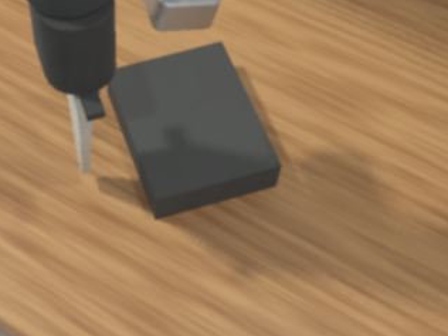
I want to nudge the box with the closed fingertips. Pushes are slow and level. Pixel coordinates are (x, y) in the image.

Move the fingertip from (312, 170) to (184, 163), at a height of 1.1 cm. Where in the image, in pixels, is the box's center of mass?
(189, 127)

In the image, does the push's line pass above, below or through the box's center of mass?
Below it

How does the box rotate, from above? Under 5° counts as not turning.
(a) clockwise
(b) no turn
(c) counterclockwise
a
